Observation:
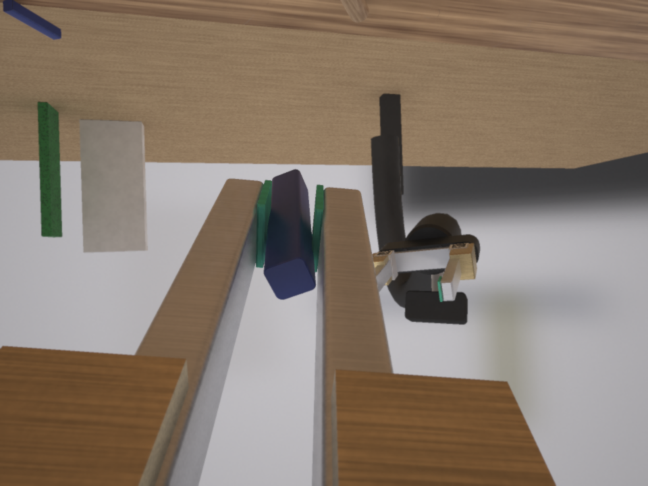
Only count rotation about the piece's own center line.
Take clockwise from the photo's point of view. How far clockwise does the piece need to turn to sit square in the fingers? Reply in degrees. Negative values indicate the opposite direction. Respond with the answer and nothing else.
26

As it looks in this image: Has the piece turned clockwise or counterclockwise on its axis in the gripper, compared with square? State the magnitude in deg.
Counterclockwise, 26 degrees

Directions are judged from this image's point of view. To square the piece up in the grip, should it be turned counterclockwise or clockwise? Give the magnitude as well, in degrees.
Clockwise, 26 degrees

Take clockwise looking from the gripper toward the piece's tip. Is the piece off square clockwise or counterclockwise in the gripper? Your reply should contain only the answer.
Counterclockwise
